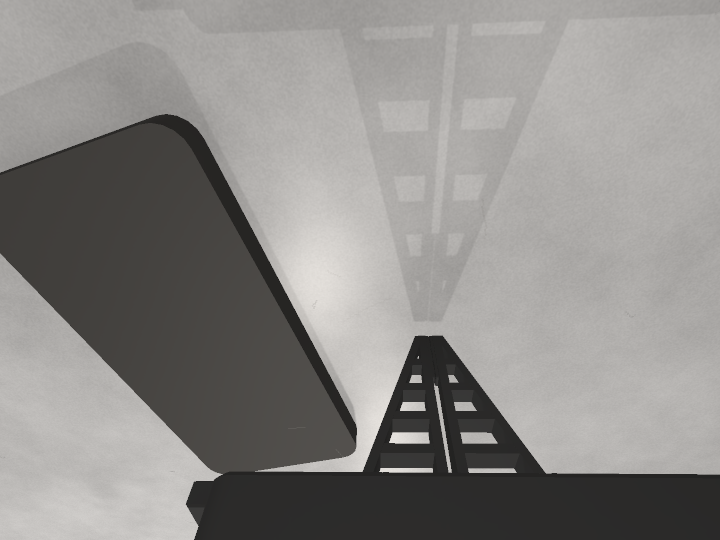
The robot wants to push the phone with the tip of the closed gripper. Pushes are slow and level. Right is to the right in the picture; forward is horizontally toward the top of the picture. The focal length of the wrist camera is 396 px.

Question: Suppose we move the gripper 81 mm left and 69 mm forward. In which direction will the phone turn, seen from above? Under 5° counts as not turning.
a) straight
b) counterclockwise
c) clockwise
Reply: b

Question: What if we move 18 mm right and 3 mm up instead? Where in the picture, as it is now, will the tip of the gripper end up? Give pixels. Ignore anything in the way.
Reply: [480, 346]

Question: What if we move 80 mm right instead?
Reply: [652, 344]
